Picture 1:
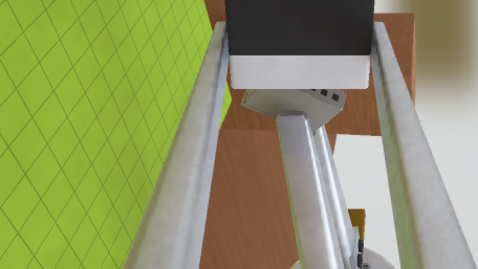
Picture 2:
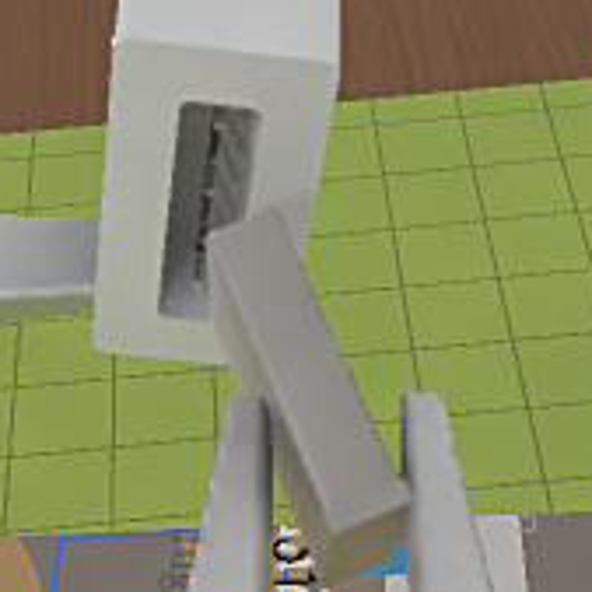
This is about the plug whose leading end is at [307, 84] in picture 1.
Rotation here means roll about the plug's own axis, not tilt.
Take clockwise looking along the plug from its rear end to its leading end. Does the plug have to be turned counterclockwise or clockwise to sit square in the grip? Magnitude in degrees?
3° counterclockwise

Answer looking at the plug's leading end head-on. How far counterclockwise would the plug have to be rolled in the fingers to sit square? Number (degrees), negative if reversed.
-3
